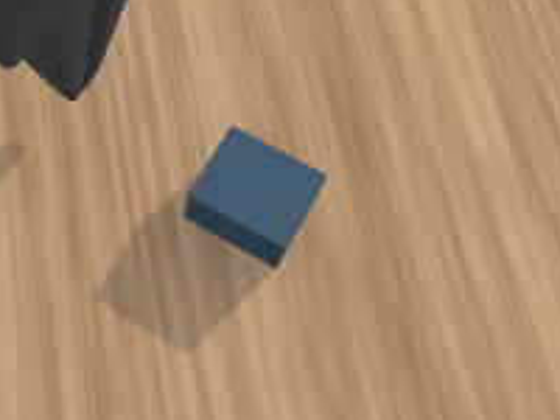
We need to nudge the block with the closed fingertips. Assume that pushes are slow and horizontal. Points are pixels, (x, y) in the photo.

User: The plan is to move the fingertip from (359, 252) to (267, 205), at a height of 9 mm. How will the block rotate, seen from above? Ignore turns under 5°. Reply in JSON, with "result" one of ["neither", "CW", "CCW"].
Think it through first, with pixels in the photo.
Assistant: In the photo, it goes mostly left.
The center of mass is at (253, 197).
The push's line passes through the center of mass.
Pushing left, through the center of mass, slides it with almost no turn.
Answer: {"result": "neither"}
